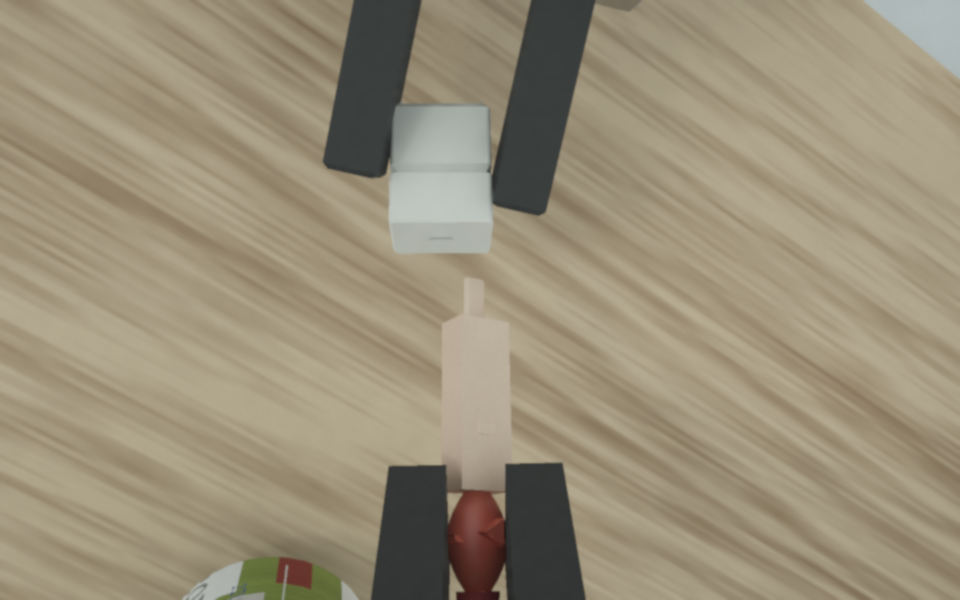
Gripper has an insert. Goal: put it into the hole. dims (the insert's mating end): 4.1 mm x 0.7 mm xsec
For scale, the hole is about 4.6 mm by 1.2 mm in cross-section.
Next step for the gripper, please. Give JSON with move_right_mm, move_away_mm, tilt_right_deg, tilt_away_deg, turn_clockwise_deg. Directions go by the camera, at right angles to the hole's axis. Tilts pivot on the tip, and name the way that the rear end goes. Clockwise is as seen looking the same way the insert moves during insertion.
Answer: {"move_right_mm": -5.8, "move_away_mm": -4.0, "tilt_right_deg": 0, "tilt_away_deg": -1, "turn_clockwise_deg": -30}
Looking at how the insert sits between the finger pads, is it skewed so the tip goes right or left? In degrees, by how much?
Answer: 0 degrees
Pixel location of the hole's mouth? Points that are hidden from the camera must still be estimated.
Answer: (441, 238)
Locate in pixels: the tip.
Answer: (474, 279)
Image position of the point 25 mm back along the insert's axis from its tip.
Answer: (476, 419)
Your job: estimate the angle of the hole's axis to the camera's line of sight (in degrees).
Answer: 66
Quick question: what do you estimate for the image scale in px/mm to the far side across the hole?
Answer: 2.3
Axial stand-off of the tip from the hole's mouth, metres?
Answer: 0.006 m
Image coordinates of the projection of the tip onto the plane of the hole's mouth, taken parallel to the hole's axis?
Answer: (474, 247)
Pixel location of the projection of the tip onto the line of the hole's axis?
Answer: (441, 271)
